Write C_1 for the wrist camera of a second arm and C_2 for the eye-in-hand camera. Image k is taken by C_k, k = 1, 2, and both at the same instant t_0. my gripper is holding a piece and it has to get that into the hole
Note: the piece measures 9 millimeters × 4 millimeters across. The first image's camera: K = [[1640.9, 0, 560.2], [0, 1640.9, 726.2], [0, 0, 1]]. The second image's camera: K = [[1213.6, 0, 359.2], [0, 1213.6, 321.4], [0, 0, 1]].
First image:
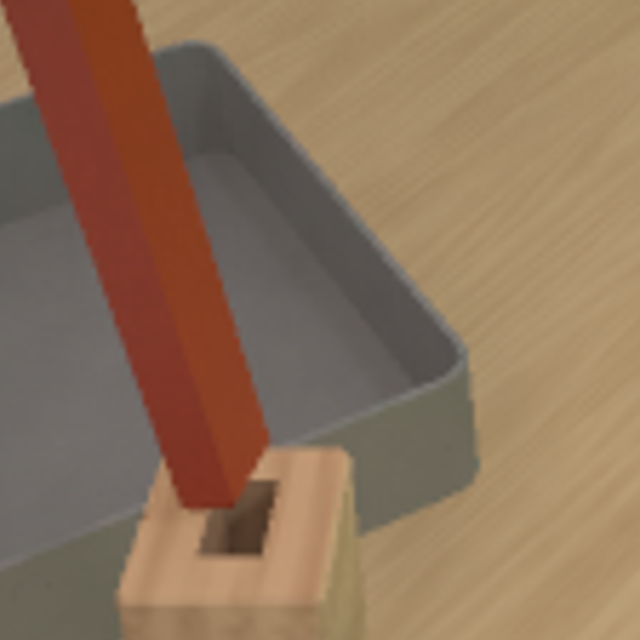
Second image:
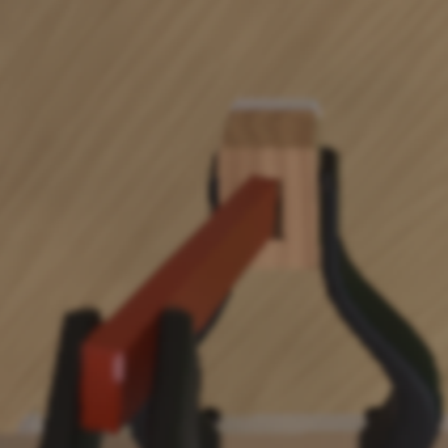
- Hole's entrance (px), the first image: (238, 518)
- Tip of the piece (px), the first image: (229, 481)
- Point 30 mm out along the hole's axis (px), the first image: (171, 92)
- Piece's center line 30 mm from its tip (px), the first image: (83, 41)
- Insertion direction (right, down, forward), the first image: [0.00, 0.75, 0.66]
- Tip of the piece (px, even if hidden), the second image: (262, 204)
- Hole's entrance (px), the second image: (268, 210)
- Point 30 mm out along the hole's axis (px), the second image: (254, 297)
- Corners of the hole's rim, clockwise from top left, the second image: (251, 180), (282, 179), (284, 240), (254, 240)
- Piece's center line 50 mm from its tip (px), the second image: (151, 332)
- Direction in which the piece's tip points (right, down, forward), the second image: [0.16, -0.36, 0.92]
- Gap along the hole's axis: 2.0 mm
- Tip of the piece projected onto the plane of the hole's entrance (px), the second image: (263, 199)
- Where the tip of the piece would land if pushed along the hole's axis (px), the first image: (233, 505)

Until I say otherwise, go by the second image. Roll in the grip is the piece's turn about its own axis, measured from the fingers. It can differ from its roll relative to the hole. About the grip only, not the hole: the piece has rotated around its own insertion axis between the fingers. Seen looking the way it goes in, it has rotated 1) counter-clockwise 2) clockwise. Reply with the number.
2

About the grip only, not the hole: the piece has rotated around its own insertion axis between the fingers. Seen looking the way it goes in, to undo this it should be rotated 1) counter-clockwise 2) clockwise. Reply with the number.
1

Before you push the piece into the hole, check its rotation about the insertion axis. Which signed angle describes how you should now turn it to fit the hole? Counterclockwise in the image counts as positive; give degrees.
+7.3°

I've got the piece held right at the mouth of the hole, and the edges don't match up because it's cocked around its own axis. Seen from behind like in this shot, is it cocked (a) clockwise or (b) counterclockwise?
a

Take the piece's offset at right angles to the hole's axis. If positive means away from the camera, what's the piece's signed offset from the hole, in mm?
-1.5 mm

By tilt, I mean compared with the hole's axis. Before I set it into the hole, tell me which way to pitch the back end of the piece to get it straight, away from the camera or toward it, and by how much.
Away from the camera by 2.8°

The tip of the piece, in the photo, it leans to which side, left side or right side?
right

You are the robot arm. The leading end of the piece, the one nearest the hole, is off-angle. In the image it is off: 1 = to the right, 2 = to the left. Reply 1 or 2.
1

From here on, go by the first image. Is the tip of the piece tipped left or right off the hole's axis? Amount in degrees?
Right, 8.6 degrees

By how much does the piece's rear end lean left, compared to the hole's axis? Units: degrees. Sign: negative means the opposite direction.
8.6
